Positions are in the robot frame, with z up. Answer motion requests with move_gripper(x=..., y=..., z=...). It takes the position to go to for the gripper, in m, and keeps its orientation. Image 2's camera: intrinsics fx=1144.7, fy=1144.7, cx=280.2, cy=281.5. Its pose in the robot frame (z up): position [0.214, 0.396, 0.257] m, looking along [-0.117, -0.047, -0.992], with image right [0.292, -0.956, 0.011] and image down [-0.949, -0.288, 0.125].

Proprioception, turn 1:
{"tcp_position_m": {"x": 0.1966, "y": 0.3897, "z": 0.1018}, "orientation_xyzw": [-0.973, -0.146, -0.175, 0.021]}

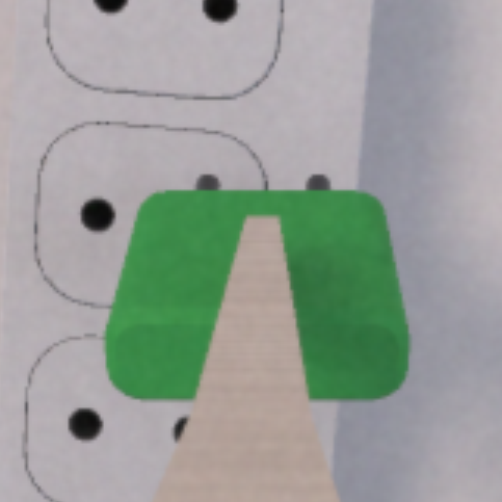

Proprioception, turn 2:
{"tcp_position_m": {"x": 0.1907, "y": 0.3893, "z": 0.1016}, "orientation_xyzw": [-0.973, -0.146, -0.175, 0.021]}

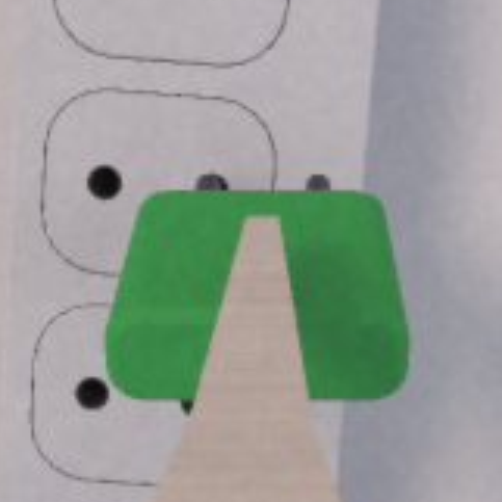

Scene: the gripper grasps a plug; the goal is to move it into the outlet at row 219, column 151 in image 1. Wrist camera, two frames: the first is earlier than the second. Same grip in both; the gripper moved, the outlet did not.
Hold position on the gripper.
move_gripper(x=0.1907, y=0.3893, z=0.1016)
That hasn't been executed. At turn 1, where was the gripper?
{"x": 0.1966, "y": 0.3897, "z": 0.1018}
